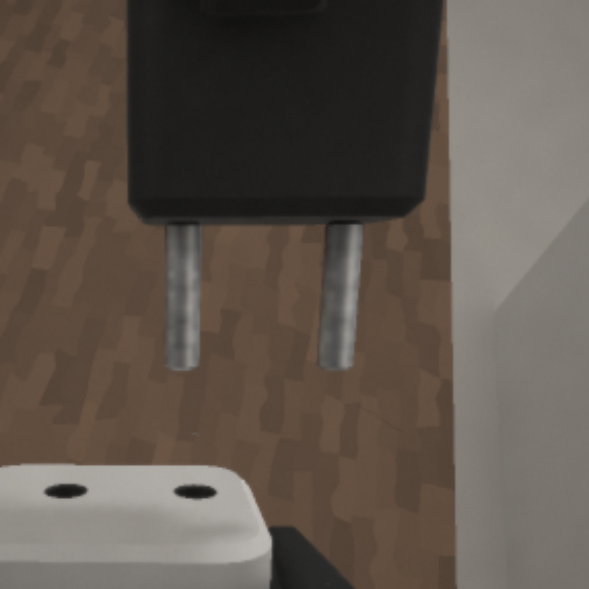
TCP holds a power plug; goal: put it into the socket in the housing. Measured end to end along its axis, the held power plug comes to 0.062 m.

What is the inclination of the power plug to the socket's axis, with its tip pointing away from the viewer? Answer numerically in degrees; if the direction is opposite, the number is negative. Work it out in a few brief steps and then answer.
If it were straight, the power plug would be seen about 81° from end-on
It's seen about 81° from end-on
Its rear end leans 81 - 81 = 0°
Answer: 0
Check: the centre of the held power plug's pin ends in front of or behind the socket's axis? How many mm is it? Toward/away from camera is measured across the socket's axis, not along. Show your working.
Tip at [257, 368], socket at [130, 491]
Gap along the axis ≈ 19.8 mm
Pushed straight in, it lands at [251, 517]
Its miss has a component of 22.9 px toward the viewer
Scale that way ≈ 2.51 px/mm
Offset = 22.9 / 2.51 = 9.1 mm
Answer: in front, 9.1 mm
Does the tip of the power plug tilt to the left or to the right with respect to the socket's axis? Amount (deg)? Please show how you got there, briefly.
Tip at [257, 368]
30 mm back along its center line: [268, 108]
If it were straight, that would be at [268, 108]
The difference has a component of 0.0 px to the left
At about 8.86 px/mm, that's 0.0 / 8.86 = 0.0 mm
Its rear end leans asin(0.0 / 30) = 0° that way
Answer: 0°
